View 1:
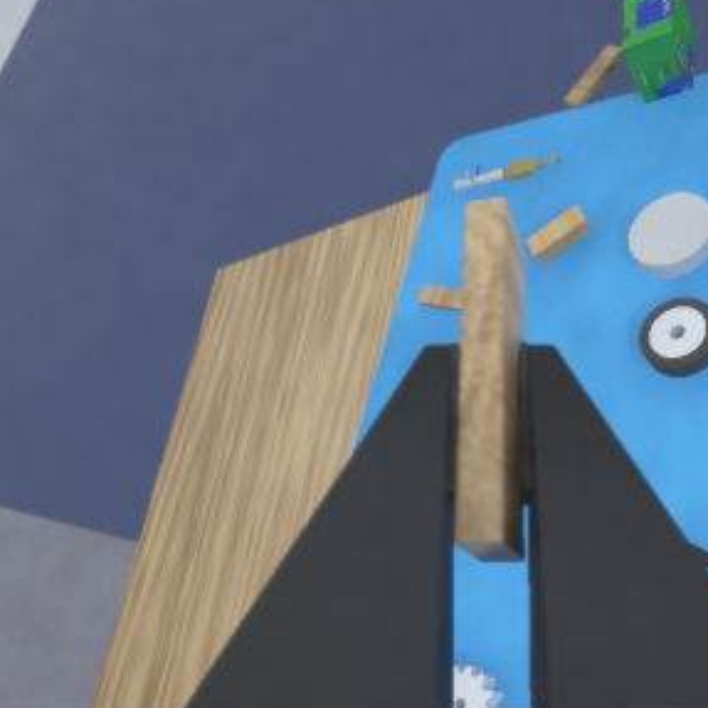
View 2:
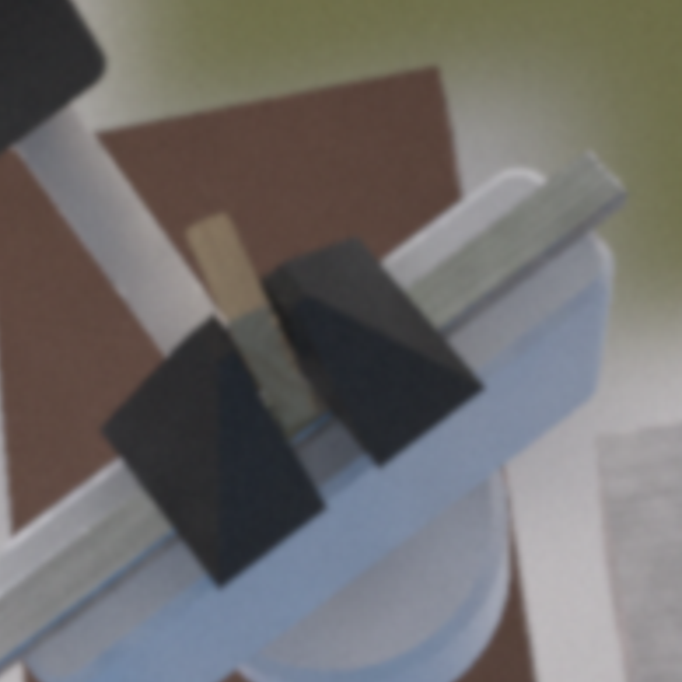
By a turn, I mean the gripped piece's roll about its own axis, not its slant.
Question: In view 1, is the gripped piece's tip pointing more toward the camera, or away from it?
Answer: away
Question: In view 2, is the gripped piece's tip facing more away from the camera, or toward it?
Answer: toward
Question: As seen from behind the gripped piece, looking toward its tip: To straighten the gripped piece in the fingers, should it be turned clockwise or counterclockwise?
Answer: clockwise
